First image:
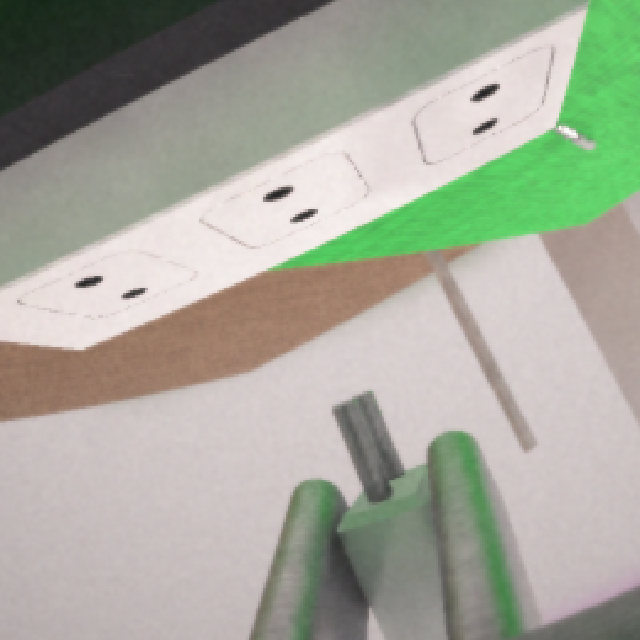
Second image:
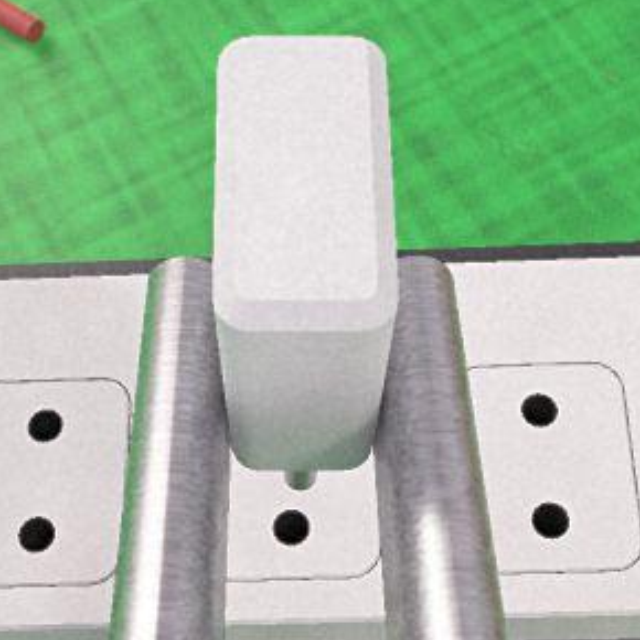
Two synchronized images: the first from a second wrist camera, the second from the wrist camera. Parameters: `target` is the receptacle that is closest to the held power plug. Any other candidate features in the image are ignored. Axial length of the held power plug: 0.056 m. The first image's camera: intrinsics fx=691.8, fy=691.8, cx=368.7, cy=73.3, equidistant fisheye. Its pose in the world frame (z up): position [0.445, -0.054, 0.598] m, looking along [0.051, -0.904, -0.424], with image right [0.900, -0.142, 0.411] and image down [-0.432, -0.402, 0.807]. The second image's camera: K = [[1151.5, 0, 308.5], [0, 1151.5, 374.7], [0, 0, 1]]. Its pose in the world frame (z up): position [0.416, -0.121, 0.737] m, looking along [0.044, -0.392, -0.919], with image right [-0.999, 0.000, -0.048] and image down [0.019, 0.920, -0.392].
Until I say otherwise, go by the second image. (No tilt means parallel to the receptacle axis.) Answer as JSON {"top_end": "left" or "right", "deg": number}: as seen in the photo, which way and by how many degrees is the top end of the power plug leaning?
{"top_end": "right", "deg": 4}

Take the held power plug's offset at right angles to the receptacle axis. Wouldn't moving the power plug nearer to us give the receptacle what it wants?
No

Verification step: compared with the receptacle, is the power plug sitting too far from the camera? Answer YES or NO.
NO

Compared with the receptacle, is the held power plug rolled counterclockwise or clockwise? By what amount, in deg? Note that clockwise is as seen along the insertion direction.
0°

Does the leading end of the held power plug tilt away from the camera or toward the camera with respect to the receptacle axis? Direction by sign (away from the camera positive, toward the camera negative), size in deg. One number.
-1
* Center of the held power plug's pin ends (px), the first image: (352, 397)
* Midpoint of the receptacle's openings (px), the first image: (292, 205)
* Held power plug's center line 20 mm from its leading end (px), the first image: (394, 499)
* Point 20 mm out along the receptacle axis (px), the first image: (333, 299)
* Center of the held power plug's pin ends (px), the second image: (299, 409)
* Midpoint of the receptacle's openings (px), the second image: (290, 471)
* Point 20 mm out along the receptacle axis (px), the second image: (282, 429)
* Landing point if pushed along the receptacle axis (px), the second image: (312, 494)
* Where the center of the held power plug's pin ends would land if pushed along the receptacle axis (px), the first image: (270, 208)
